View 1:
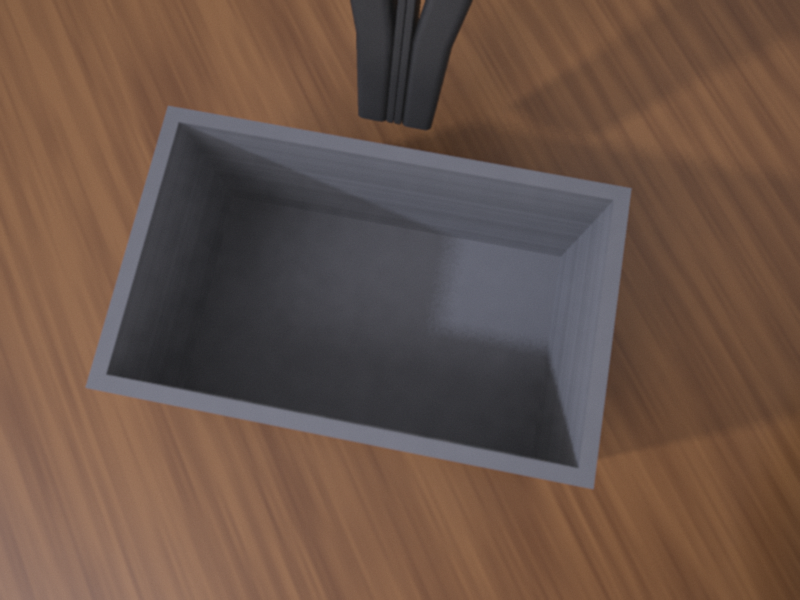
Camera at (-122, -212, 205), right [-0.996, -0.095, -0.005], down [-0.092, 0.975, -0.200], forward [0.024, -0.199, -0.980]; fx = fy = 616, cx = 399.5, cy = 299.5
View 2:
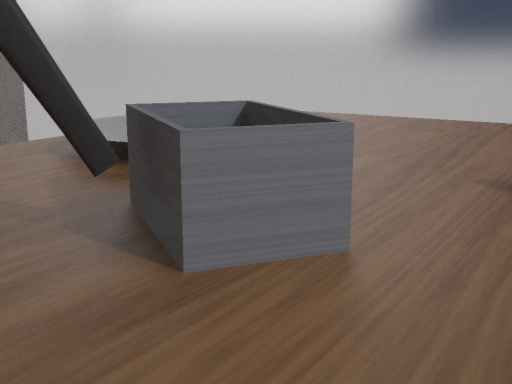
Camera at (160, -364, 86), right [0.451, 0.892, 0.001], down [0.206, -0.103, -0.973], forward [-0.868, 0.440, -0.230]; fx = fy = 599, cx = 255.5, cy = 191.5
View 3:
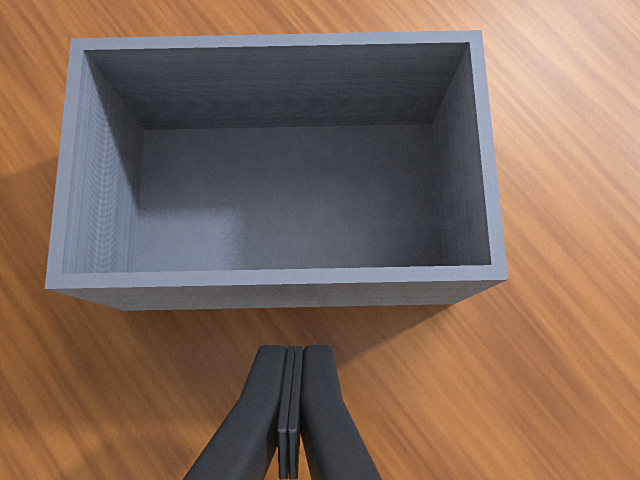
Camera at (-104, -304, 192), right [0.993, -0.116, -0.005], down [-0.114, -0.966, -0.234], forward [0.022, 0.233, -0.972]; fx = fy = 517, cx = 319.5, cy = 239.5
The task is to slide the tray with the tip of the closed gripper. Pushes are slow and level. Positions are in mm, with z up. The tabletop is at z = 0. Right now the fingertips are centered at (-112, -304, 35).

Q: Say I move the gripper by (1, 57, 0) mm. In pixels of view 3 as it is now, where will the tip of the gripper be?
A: (281, 183)

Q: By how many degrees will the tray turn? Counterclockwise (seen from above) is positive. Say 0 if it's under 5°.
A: 0

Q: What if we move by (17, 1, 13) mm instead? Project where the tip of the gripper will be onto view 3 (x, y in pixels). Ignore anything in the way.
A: (353, 353)

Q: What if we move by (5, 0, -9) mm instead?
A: (312, 363)

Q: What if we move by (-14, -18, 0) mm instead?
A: (254, 437)
